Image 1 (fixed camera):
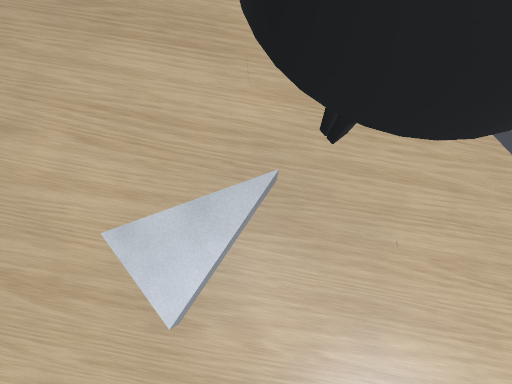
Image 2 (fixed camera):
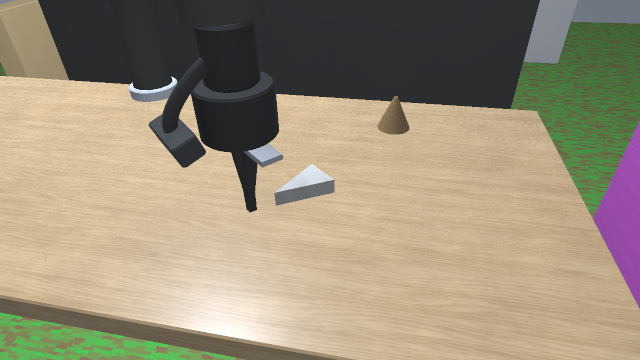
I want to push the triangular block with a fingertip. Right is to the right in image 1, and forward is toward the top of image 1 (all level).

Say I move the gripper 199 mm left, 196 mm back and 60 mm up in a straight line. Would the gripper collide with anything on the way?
Yes.
